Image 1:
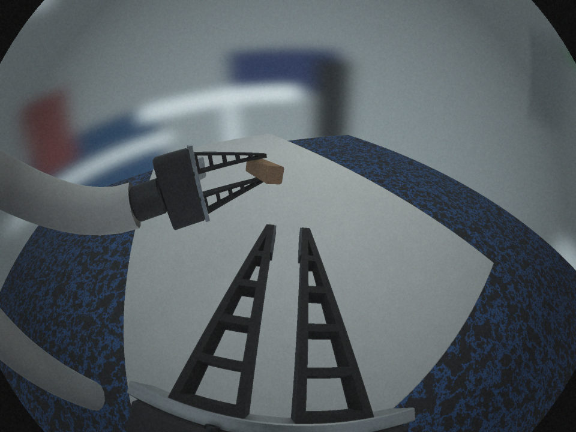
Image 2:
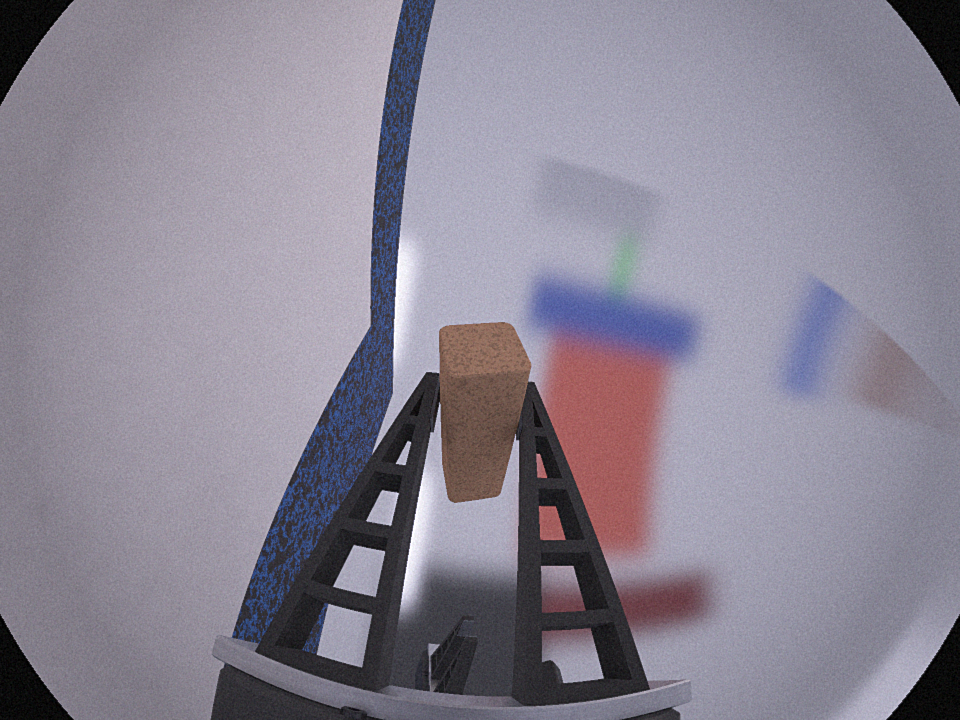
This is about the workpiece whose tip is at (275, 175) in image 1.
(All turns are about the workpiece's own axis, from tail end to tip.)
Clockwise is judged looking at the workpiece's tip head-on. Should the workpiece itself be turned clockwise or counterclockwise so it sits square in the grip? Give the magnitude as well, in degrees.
Counterclockwise, 15°
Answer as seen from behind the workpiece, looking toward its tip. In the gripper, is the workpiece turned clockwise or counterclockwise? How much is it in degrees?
Counterclockwise, 15°
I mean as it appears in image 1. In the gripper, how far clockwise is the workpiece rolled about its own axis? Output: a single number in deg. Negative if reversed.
15
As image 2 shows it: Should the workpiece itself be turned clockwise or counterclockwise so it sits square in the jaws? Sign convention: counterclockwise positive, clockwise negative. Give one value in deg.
-15
